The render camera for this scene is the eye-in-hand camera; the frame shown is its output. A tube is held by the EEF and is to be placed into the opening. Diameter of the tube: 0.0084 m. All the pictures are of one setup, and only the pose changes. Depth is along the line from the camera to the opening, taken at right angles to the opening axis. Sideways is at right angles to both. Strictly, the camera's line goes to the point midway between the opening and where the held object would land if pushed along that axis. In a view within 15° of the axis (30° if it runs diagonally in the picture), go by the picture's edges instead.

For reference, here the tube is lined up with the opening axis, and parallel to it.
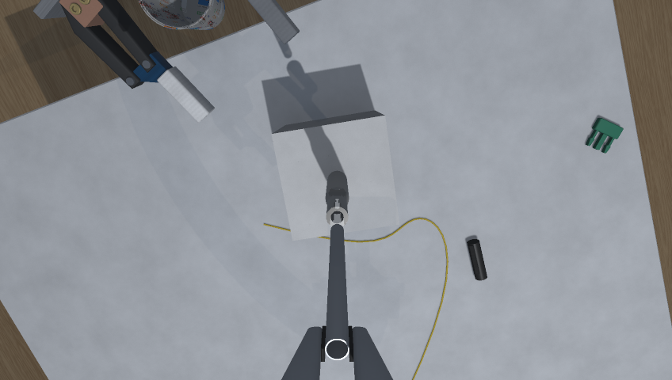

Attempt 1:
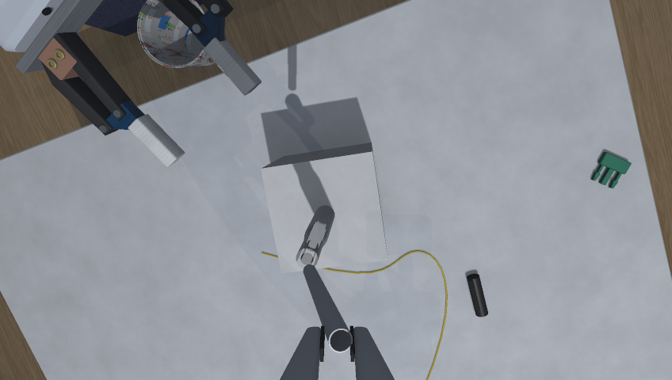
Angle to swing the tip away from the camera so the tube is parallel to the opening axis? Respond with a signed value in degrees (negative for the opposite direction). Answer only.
-15

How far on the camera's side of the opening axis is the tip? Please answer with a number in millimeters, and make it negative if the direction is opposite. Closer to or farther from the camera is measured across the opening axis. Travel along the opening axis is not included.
3.6

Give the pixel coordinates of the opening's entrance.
(306, 258)

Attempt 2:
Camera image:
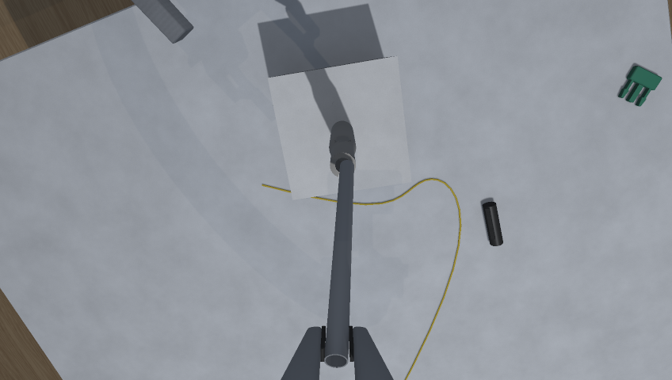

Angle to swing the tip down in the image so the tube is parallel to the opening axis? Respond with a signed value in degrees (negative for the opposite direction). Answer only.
19

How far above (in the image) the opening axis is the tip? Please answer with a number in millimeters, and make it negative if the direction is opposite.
0.4

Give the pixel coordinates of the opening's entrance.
(342, 165)

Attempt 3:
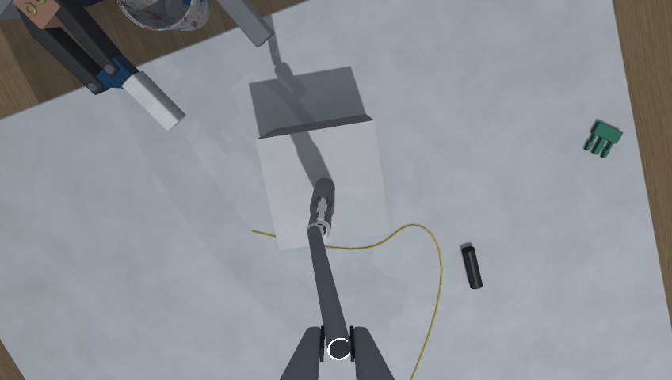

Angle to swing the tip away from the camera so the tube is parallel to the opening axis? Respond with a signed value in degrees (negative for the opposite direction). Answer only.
-1

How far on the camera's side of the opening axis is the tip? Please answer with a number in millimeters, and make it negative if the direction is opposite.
2.2

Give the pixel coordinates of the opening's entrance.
(319, 230)

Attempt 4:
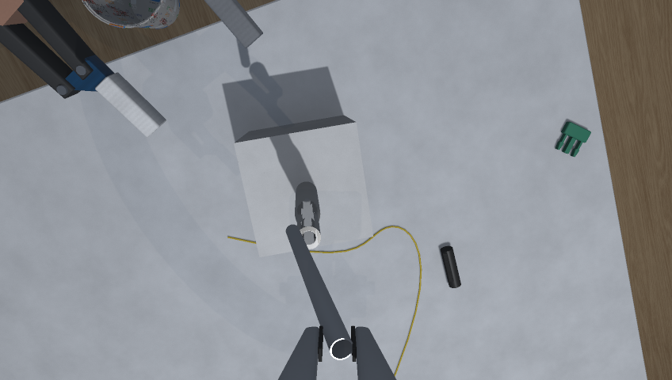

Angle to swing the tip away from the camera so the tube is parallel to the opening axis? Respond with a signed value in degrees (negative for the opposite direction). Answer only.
0

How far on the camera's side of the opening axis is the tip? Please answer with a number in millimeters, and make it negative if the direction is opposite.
5.5

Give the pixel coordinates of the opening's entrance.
(308, 237)

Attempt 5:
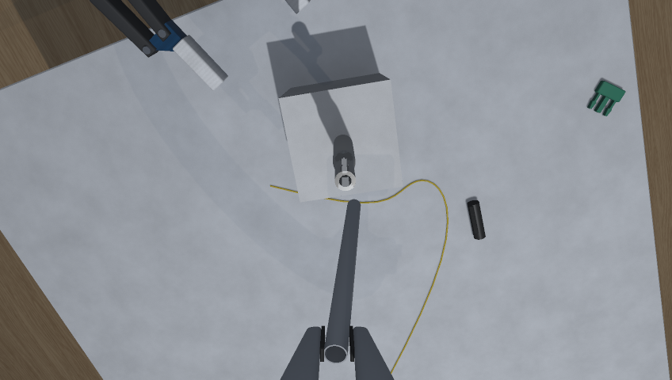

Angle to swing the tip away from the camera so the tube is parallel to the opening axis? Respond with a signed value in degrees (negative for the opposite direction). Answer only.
3

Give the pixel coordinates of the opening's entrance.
(345, 181)
